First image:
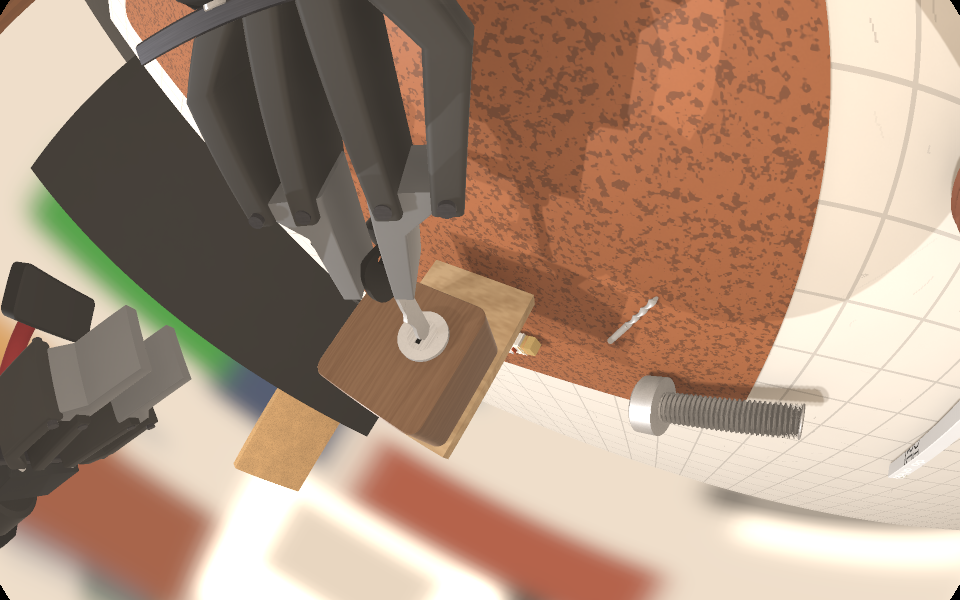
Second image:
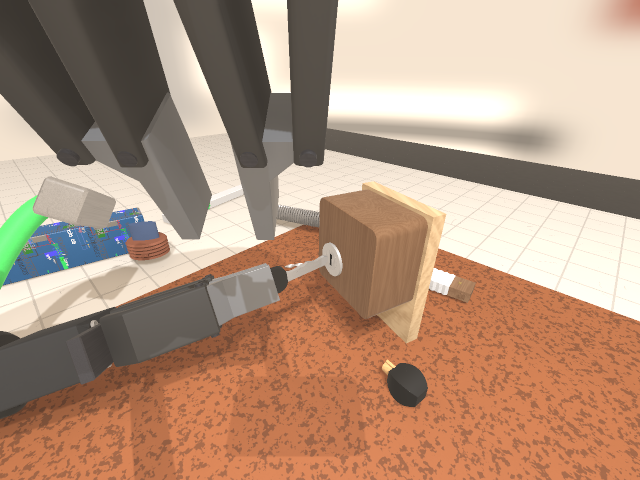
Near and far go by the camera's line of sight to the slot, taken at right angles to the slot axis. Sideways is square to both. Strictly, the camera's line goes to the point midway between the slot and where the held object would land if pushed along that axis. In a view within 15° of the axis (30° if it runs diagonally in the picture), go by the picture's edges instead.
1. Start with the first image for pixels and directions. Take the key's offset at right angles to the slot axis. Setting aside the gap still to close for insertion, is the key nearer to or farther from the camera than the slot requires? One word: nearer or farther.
nearer

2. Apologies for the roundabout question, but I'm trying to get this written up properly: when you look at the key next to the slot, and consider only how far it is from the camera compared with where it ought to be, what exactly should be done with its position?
Move it farther from the camera

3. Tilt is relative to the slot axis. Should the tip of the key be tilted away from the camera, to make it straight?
Yes

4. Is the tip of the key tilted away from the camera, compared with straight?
No

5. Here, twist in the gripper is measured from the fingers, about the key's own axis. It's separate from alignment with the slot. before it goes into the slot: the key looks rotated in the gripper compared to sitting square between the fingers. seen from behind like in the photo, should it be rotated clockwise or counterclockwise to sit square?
counterclockwise

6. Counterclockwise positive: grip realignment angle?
+32°
